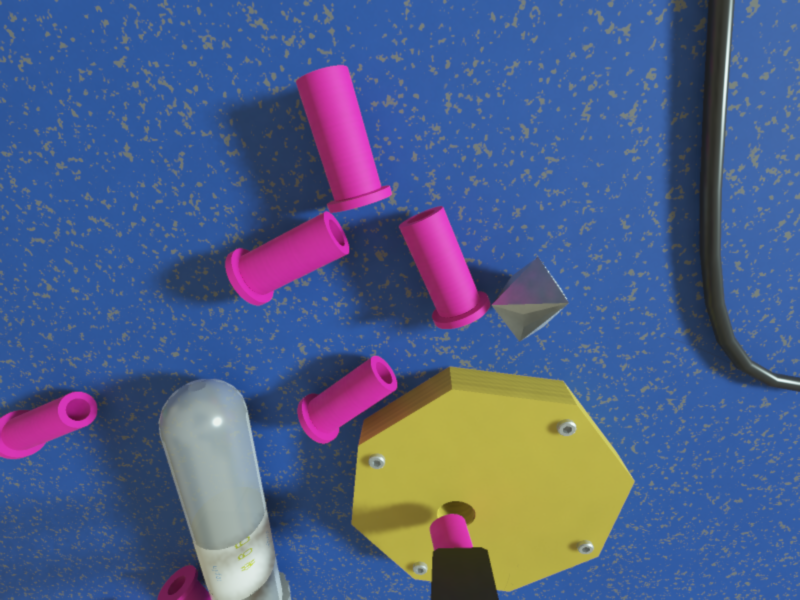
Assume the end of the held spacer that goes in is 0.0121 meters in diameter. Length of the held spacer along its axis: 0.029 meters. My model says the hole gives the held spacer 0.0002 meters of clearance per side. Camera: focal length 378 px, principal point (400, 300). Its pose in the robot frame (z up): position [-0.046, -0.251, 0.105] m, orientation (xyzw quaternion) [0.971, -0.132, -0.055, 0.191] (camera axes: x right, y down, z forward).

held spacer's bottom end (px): (447, 526)
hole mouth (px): (456, 514)
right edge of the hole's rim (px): (474, 514)
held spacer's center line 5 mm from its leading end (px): (451, 541)
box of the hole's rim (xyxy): [438, 501, 474, 527]
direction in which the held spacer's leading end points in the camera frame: [-0.15, -0.44, 0.88]
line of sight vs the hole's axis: 52°
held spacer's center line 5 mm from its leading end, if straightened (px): (448, 541)
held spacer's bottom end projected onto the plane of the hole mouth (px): (446, 509)
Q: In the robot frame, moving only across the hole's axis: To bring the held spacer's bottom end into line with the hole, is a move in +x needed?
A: yes
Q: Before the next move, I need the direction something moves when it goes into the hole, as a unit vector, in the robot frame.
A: [0.00, 0.00, -1.00]
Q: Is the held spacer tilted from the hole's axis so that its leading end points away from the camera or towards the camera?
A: towards
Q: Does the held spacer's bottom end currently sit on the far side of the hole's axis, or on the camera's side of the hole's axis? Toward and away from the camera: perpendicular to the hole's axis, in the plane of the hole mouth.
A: camera's side
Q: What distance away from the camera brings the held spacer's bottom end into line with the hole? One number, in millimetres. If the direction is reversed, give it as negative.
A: 2.7
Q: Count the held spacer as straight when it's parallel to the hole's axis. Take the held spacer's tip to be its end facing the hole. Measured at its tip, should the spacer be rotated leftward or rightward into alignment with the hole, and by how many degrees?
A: Rightward, 11°
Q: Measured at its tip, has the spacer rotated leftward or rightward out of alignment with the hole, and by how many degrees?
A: Leftward, 11°
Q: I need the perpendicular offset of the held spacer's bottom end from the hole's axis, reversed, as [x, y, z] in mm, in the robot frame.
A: [2.7, -3.3, 0.0]
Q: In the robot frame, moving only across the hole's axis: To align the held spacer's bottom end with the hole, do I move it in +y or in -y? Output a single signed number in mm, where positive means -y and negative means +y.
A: 3.3
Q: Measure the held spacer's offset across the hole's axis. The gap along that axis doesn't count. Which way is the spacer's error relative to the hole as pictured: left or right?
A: Left
